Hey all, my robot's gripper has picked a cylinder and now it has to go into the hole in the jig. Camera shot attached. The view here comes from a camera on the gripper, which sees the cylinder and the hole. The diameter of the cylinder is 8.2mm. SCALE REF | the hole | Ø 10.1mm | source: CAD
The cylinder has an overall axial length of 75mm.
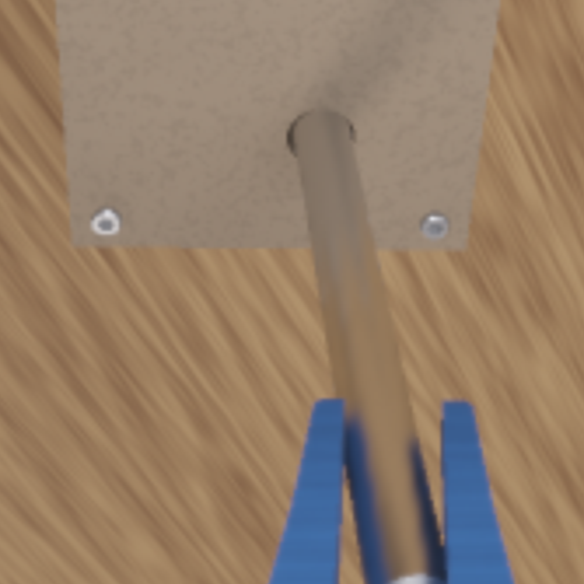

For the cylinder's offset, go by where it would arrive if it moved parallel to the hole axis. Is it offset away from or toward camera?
Toward
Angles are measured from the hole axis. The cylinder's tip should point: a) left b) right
b
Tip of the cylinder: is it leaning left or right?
Left.
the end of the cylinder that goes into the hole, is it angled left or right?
left
